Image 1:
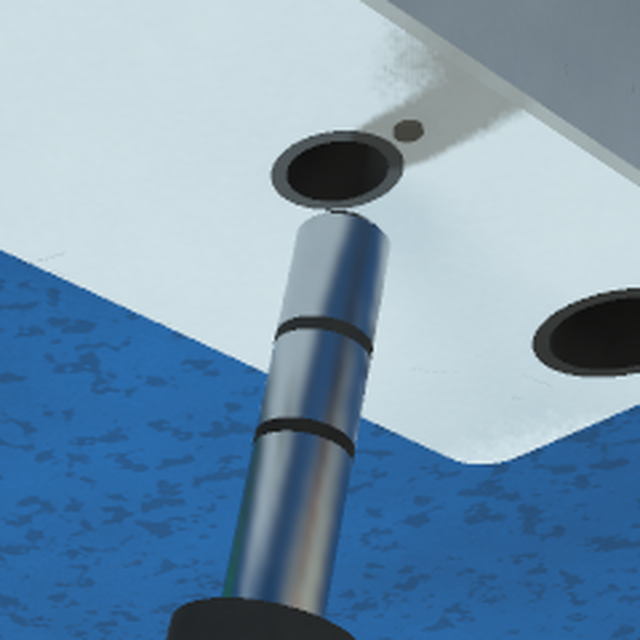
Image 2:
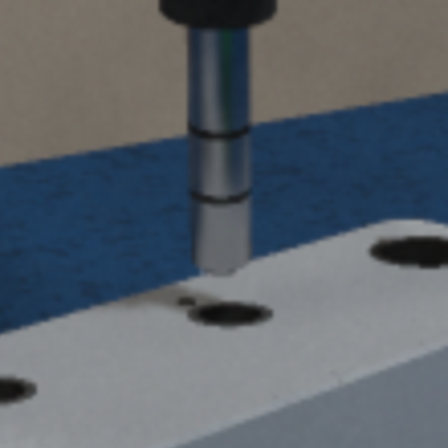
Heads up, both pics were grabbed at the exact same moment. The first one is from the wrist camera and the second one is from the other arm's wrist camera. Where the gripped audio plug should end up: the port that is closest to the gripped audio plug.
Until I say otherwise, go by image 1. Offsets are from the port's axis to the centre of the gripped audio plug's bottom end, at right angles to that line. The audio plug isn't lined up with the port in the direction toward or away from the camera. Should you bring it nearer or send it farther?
Farther

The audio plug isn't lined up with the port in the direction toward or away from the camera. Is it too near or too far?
Too near

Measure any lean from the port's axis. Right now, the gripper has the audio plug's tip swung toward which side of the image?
Right
